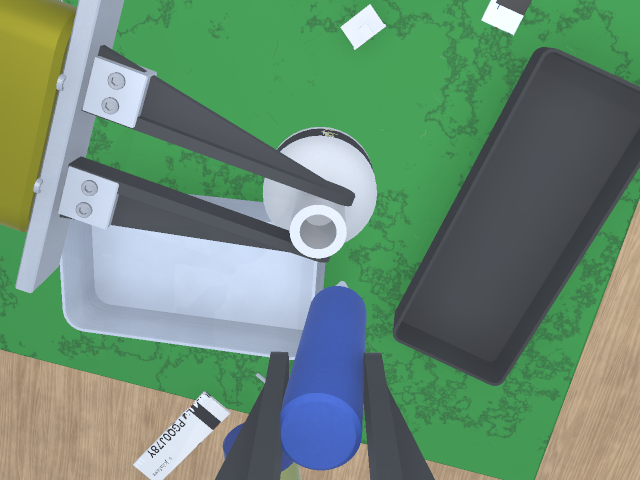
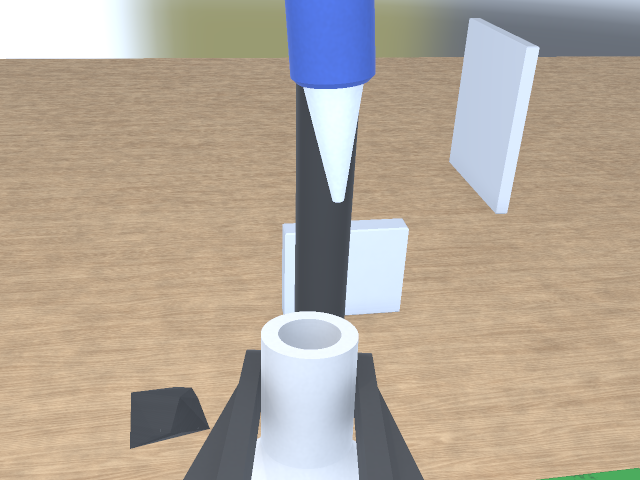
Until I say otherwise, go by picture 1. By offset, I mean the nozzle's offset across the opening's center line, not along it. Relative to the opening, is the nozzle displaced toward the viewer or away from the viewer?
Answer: Away from the viewer
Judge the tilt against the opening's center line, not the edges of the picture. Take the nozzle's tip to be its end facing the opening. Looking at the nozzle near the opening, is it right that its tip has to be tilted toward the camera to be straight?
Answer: Yes
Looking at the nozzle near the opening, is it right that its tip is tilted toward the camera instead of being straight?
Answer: No
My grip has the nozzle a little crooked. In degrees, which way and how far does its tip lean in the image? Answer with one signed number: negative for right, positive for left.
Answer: -4°
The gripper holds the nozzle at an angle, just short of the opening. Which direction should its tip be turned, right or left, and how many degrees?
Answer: Left, 4 degrees
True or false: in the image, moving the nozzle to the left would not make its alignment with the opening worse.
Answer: True
